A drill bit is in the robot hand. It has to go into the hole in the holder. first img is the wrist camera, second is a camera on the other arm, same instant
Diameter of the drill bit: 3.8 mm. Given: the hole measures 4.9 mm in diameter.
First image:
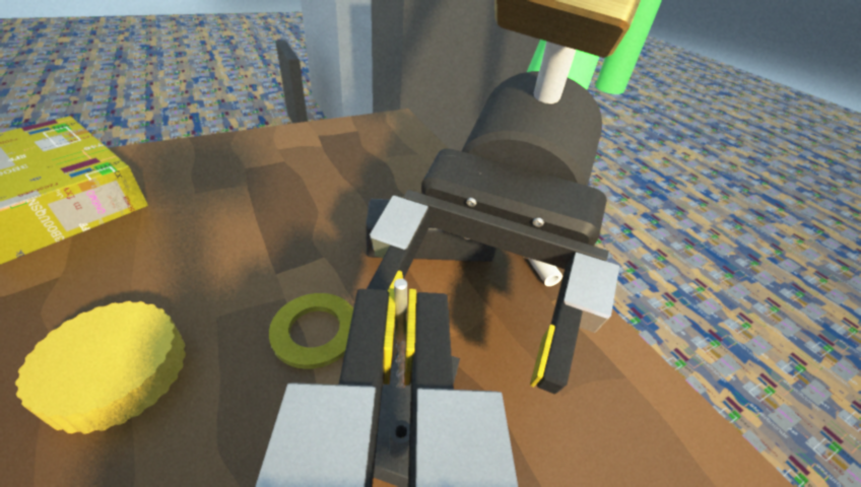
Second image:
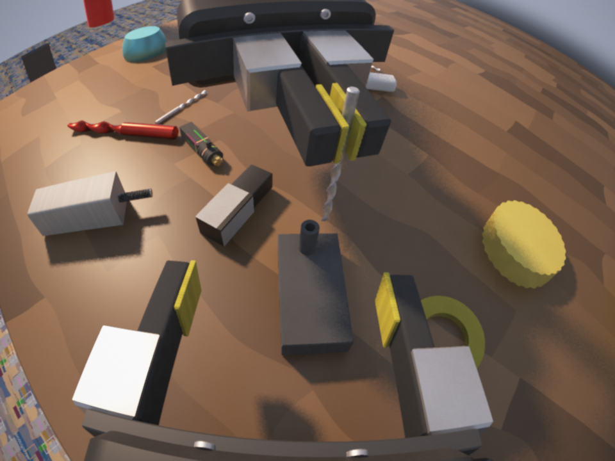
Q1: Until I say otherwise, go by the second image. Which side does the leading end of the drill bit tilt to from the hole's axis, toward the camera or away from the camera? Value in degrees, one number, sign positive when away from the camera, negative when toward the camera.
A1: -1
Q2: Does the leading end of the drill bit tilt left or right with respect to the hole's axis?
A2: Left
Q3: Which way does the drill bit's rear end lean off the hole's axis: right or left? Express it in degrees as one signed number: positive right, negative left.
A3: 2
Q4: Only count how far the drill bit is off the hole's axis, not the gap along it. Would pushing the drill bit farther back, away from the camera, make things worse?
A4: No
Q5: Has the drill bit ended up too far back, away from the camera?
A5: No
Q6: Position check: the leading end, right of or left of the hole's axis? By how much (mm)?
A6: Right, 5.8 mm
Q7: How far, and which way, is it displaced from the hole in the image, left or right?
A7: 5.8 mm right
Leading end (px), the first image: [400, 386]
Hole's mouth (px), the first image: [401, 431]
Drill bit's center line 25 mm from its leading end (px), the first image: [400, 350]
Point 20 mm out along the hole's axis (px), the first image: [402, 408]
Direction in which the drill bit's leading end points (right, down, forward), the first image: [-0.05, 0.73, 0.68]
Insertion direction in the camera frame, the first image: [-0.09, 0.74, 0.67]
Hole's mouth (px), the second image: [310, 226]
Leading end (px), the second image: [324, 219]
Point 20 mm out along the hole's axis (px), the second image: [314, 198]
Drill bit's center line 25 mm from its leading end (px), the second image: [334, 174]
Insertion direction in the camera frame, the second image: [-0.09, 0.61, 0.79]
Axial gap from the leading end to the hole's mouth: 17.0 mm
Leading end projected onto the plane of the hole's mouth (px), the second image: [320, 242]
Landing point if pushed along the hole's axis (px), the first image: [399, 406]
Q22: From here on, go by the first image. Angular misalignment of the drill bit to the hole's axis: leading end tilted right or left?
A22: Right
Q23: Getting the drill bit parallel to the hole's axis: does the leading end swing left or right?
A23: Left
